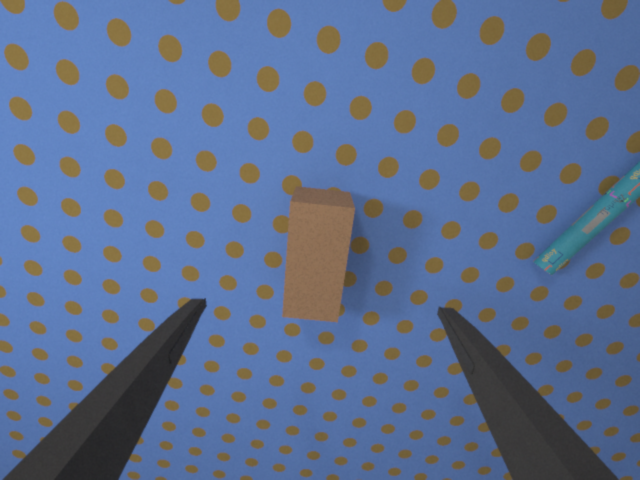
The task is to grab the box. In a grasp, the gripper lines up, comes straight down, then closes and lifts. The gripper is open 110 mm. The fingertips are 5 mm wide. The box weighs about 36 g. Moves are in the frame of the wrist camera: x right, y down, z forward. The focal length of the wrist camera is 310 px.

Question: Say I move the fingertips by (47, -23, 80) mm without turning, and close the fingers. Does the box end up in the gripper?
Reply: No.

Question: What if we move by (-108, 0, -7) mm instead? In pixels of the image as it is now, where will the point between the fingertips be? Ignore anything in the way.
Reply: (84, 309)

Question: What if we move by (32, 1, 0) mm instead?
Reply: (389, 308)

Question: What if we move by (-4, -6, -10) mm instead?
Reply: (313, 297)

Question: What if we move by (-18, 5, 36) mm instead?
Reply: (291, 302)

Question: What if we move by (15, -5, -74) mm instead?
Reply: (389, 349)

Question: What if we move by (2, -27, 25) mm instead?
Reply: (325, 247)

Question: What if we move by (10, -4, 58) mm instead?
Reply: (337, 281)

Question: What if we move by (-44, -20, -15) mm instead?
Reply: (219, 267)
